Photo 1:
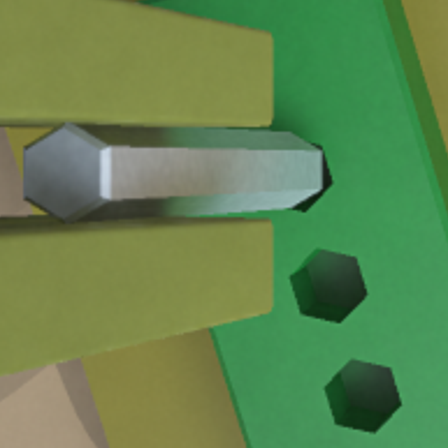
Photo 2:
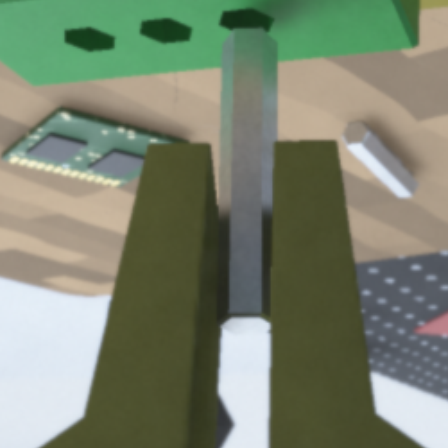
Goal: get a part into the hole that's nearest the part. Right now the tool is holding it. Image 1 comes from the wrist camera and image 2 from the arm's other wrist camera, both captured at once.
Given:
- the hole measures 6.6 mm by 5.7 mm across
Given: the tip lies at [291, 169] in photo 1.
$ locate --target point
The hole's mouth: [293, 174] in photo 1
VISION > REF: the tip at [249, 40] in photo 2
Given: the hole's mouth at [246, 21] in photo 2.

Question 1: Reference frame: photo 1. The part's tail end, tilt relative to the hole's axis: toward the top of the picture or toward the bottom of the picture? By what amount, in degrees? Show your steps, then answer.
Tip at [291, 169]
30 mm back along its center line: [93, 172]
If it were straight, that would be at [184, 202]
The difference has a component of 29.0 px toward the top of the picture
At about 16.73 px/mm, that's 29.0 / 16.73 = 1.7 mm
Its tail end leans asin(1.7 / 30) = 3° that way, so its tip points toward the bottom of the picture
So: 3 deg up

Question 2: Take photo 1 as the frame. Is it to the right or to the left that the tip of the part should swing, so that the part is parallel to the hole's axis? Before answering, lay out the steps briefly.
Tip at [291, 169]
30 mm back along its center line: [93, 172]
If it were straight, that would be at [184, 202]
The difference has a component of 93.6 px to the left
At about 17.29 px/mm, that's 93.6 / 17.29 = 5.4 mm
Its tail end leans asin(5.4 / 30) = 10° that way, so its tip points to the right
So: left

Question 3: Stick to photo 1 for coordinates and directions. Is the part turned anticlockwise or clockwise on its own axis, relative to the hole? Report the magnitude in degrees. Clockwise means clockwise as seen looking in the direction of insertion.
16 deg clockwise
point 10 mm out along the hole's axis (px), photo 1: [265, 183]
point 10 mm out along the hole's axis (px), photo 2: [241, 107]
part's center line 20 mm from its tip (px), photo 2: [248, 203]
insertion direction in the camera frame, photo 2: [0.05, -0.97, 0.23]
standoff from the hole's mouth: 2.1 mm
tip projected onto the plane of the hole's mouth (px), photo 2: [250, 23]
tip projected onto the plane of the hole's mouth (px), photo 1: [297, 168]
